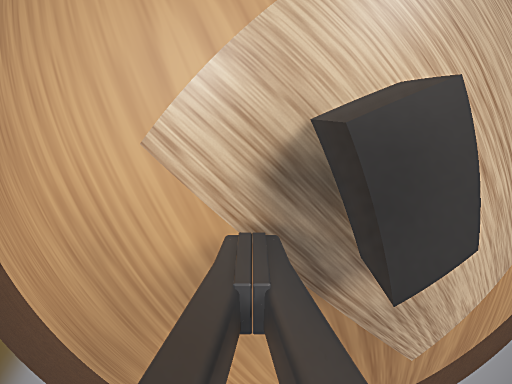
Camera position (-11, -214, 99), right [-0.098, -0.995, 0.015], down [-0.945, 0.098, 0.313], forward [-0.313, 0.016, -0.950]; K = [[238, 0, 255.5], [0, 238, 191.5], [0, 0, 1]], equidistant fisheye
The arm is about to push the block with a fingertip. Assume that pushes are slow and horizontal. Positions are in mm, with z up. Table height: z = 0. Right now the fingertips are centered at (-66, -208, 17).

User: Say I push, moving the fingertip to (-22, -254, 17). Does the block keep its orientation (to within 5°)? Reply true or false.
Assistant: false

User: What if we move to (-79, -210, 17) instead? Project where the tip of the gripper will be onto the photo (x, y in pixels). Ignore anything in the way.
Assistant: (258, 281)

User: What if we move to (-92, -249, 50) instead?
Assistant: (365, 344)
